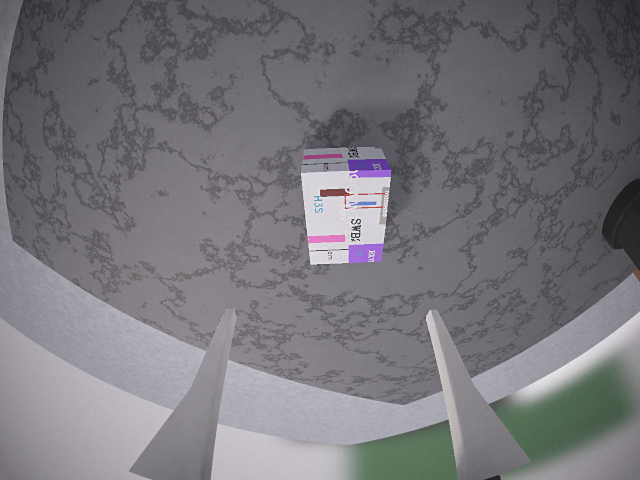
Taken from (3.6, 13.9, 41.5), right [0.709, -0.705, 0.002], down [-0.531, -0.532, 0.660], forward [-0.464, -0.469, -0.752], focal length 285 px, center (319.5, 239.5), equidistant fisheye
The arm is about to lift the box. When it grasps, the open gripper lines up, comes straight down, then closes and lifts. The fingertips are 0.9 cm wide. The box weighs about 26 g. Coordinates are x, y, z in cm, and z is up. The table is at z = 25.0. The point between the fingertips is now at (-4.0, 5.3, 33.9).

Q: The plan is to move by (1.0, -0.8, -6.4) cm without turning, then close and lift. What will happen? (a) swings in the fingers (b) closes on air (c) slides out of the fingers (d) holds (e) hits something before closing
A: d

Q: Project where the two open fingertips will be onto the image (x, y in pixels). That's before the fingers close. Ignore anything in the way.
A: (274, 228) and (421, 231)

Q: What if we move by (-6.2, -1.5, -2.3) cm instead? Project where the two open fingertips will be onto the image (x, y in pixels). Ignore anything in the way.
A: (214, 326) and (351, 332)

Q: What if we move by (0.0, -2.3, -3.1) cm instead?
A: (277, 285) and (432, 286)
